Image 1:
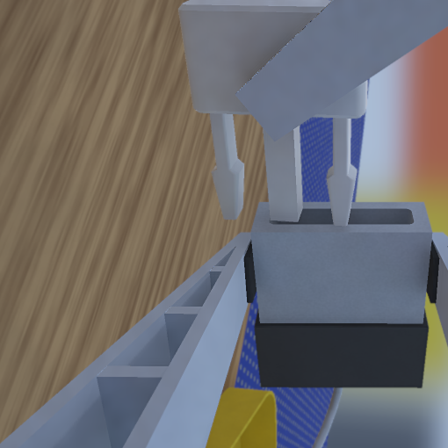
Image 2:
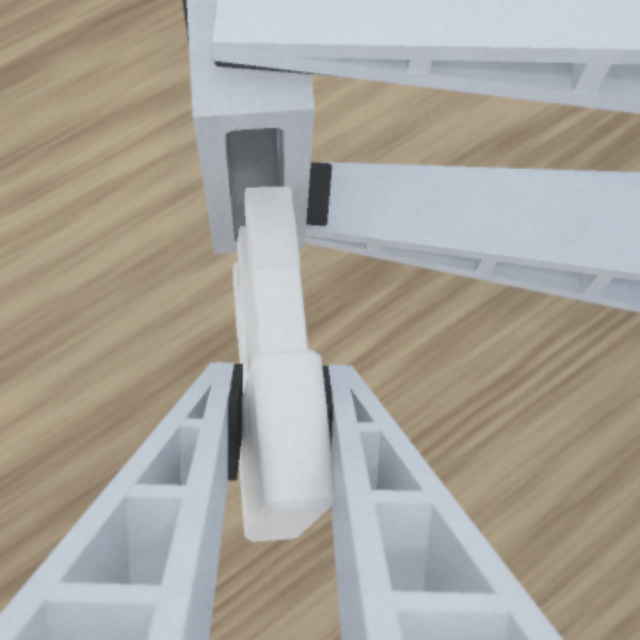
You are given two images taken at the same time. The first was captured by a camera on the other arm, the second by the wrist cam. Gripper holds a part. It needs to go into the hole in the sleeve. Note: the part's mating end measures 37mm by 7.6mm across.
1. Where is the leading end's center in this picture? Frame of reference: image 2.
[259, 232]

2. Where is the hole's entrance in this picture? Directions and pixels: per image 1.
[341, 216]

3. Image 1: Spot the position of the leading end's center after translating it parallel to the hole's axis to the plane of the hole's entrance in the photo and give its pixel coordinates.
[287, 216]

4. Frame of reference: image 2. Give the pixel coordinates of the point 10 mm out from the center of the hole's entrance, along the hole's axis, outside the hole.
[261, 247]

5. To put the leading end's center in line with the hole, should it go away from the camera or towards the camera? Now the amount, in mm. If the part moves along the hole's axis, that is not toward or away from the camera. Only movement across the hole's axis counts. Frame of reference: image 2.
Towards, 14.6 mm

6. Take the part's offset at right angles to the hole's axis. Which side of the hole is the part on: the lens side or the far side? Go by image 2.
the far side

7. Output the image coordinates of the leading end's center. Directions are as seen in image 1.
[287, 215]

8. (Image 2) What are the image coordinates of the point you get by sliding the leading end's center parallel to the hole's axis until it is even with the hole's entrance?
[259, 231]

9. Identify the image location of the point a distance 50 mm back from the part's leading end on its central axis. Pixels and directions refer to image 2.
[284, 510]

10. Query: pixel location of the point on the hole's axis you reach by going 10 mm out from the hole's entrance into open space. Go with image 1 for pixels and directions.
[341, 182]

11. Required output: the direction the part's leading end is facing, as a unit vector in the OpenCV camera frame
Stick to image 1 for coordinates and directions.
[0.00, 0.84, 0.55]

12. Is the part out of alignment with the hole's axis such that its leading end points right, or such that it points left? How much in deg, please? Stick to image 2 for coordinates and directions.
Left, 1 degree

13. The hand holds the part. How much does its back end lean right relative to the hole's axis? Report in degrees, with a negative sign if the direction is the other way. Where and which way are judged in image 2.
1

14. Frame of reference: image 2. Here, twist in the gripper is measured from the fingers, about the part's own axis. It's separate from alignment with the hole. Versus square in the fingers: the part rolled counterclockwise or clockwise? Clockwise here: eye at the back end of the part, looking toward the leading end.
Clockwise

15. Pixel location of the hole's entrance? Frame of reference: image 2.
[257, 192]

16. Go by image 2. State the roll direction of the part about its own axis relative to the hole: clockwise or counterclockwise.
Clockwise

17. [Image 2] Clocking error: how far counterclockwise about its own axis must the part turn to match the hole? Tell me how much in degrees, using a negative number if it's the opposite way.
6
